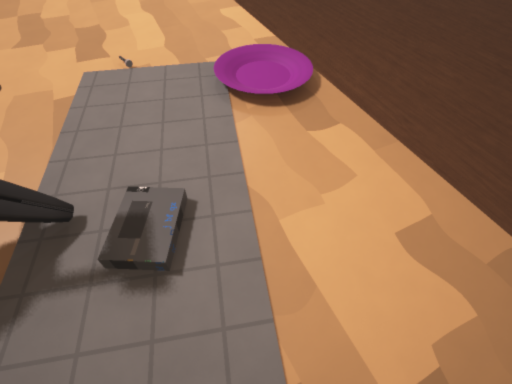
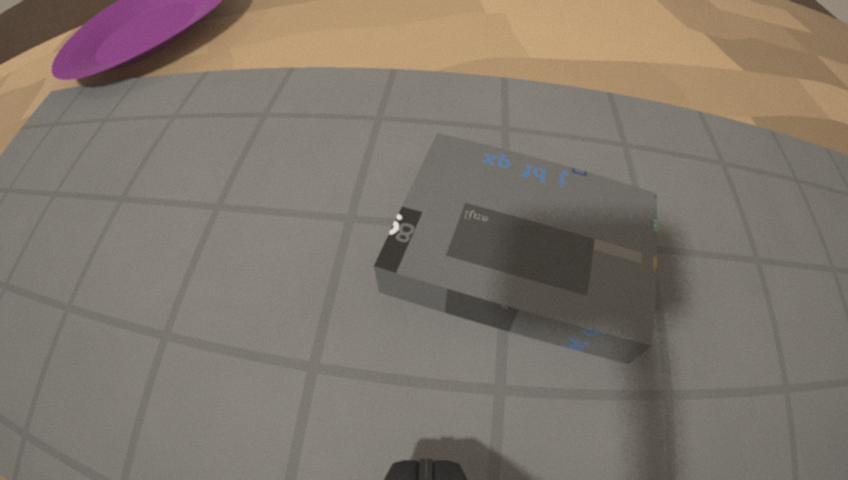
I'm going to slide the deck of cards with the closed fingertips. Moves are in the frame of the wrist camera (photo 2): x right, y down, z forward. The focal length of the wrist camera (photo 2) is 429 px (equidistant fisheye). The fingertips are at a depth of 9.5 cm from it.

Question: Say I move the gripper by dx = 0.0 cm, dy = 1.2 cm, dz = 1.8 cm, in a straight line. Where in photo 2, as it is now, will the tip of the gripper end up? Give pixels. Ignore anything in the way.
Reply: (425, 473)

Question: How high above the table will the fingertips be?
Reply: -1.1 cm

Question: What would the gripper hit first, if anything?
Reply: The table
